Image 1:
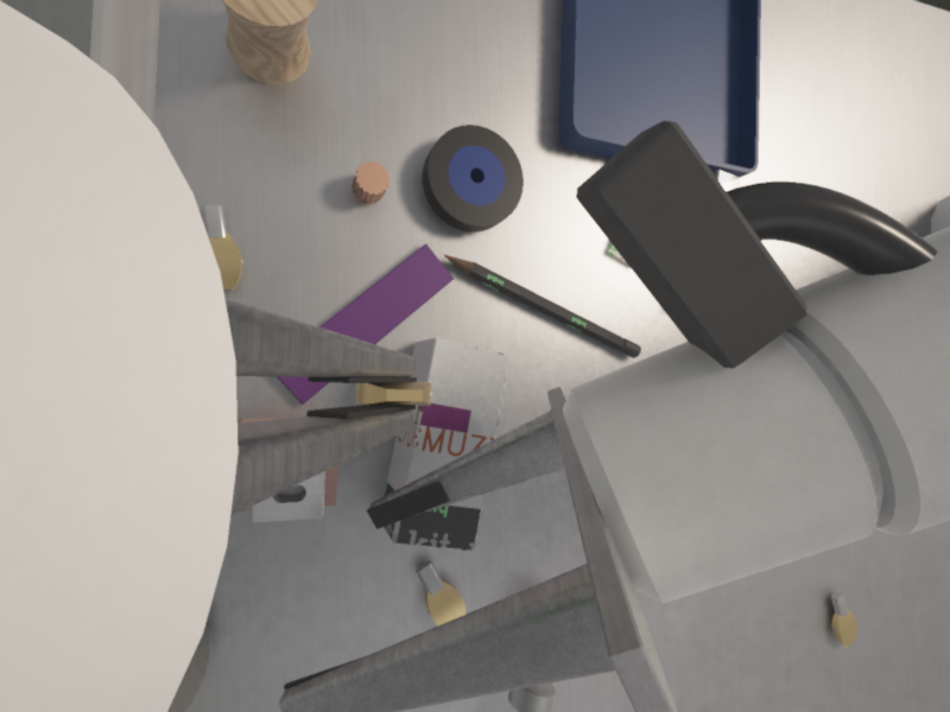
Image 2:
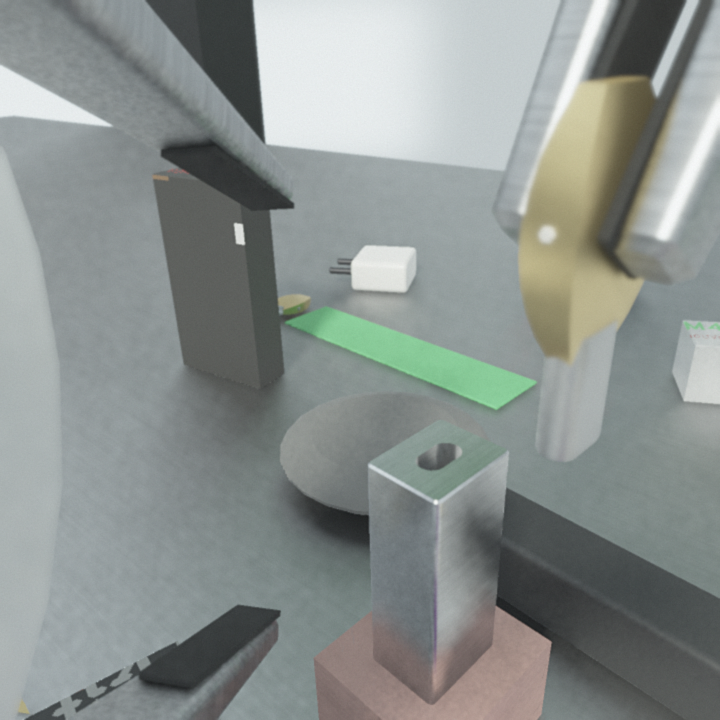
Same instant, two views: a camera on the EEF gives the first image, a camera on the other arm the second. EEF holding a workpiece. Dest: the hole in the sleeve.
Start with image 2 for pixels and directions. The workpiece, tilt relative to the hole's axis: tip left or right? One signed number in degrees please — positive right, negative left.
0.0
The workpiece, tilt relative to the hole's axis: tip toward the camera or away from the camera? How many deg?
0.0°
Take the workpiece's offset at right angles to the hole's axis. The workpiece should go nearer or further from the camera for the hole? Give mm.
Further, 37.6 mm.
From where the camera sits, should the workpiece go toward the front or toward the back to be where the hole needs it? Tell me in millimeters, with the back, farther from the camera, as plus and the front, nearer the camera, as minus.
+37.6 mm
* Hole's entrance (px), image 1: (289, 493)
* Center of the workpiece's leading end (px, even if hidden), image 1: (377, 389)
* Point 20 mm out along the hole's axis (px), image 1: (290, 509)
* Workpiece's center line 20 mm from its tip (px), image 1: (390, 392)
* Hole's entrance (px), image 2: (439, 456)
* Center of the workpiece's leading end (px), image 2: (567, 441)
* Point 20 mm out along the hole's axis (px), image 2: (441, 359)
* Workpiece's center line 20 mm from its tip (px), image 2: (590, 267)
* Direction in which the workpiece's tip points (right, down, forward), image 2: [0.03, 0.90, 0.44]
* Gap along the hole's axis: 29.6 mm
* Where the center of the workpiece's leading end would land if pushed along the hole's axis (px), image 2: (542, 633)
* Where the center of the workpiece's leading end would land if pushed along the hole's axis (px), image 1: (362, 386)
